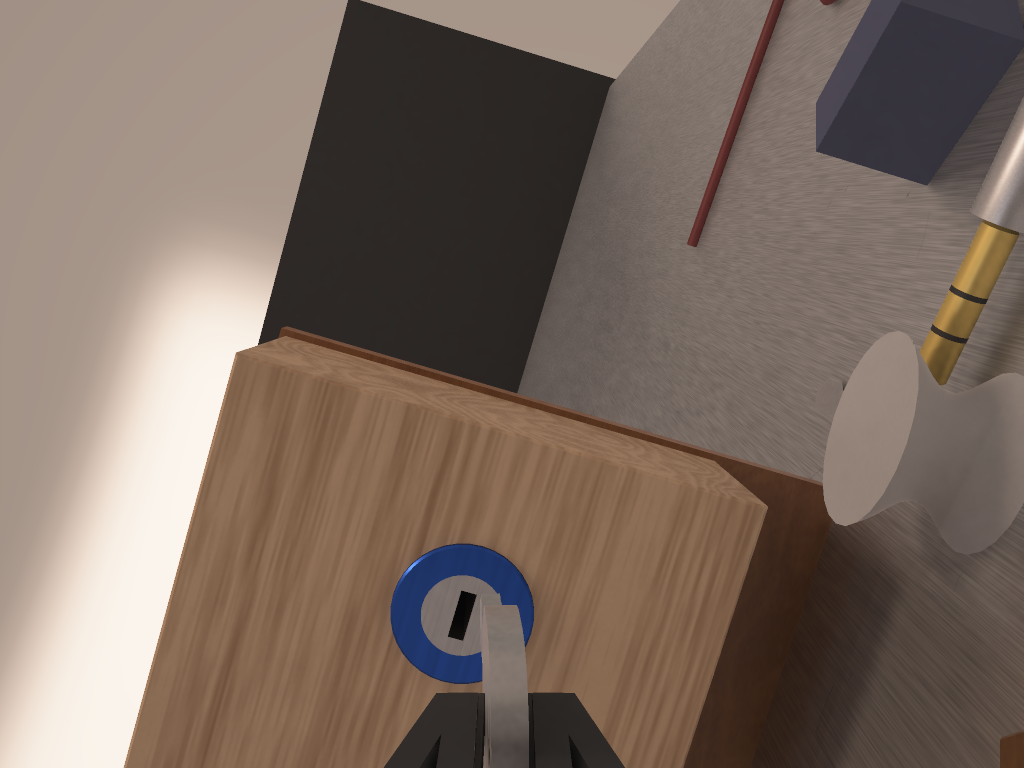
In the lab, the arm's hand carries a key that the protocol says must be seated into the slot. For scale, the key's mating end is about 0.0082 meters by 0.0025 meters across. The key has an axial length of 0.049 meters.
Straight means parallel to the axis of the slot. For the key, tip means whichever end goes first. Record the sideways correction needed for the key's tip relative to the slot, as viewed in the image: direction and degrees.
Right, 2.4°
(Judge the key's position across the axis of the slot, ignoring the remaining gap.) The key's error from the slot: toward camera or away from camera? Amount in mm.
Toward camera, 13 mm.
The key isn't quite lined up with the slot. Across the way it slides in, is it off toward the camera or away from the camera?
toward
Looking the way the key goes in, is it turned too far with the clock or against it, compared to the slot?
Against it
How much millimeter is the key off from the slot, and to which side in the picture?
4 mm to the right
